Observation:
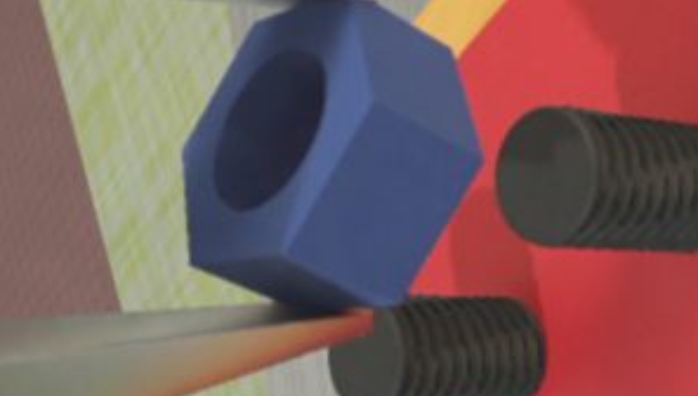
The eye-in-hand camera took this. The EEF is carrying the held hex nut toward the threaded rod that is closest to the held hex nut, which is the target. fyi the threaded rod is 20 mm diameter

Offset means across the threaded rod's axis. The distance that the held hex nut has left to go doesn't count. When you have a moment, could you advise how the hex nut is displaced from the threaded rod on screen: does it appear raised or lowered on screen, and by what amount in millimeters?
Lowered, 2.7 mm
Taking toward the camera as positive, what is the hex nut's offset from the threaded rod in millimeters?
2.3 mm
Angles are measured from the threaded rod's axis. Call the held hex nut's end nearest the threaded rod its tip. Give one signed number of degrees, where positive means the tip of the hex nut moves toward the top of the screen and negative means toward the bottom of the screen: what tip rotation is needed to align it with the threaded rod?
17.7
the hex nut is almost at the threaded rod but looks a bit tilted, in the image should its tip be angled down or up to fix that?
its tip should be angled up.
